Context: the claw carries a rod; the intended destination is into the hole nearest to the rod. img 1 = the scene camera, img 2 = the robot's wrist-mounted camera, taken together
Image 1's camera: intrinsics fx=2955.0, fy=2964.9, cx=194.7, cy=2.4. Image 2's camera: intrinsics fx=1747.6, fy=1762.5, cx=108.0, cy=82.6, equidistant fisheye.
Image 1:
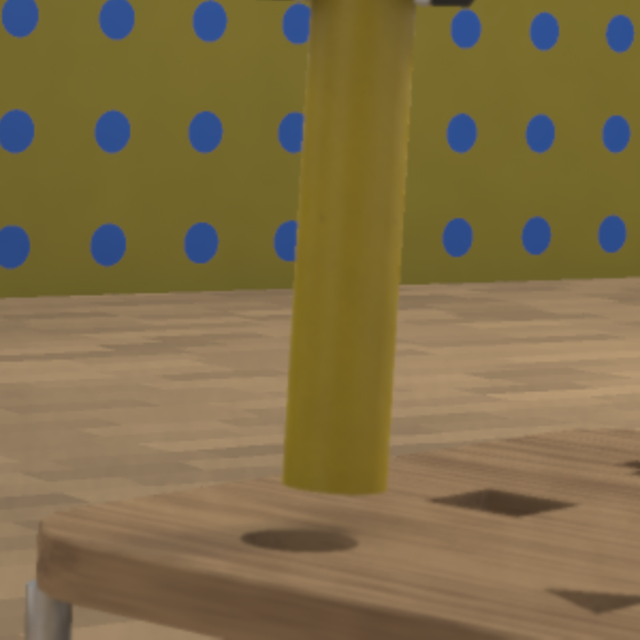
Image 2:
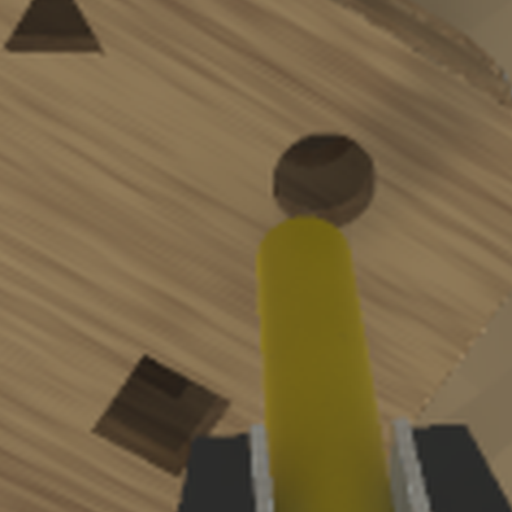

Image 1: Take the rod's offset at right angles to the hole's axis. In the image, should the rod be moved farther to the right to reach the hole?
No

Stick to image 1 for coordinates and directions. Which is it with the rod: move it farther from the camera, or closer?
Move it closer to the camera, 7.7 mm.
